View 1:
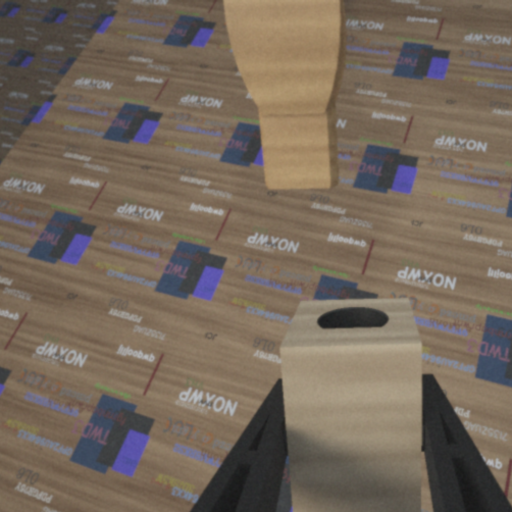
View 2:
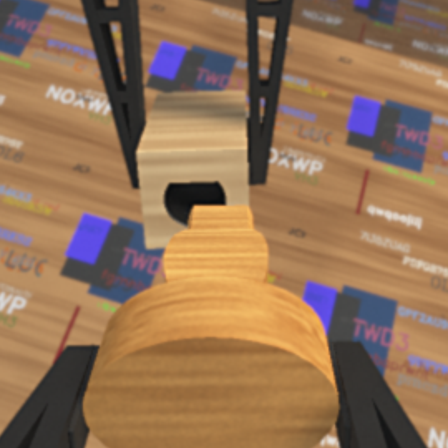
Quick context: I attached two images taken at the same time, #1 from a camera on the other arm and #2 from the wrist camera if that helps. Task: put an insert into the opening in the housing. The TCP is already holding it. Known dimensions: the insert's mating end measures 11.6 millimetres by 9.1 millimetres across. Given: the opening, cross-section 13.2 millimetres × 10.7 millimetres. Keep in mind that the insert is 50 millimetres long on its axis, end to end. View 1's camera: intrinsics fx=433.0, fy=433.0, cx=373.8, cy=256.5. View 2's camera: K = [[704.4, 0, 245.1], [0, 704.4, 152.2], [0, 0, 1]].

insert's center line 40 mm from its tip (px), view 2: [214, 356]
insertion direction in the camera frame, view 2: [-0.01, -0.39, 0.92]
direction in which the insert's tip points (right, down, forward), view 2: [-0.01, -0.34, 0.94]
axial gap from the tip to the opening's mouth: 26.1 mm
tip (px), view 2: [221, 221]
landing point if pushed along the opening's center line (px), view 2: [224, 163]
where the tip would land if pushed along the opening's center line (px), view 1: [312, 338]
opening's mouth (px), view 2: [194, 200]
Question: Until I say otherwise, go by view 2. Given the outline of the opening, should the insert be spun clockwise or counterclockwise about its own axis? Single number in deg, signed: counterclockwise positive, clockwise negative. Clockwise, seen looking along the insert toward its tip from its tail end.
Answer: 1
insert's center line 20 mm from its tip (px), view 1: [293, 48]
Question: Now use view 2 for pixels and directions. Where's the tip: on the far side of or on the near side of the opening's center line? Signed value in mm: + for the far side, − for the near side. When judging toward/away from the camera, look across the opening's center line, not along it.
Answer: -9.4
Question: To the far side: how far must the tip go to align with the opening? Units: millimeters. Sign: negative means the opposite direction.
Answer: 9.4
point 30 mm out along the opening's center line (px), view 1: [347, 159]
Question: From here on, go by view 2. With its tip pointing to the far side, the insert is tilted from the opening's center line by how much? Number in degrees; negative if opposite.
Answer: 3
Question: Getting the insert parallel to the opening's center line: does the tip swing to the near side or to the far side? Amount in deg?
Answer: near side, 3°
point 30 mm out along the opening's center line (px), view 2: [185, 275]
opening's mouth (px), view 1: [353, 319]
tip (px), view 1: [303, 186]
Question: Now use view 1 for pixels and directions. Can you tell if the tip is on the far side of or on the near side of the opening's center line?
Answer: near side
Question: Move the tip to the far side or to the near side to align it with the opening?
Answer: far side
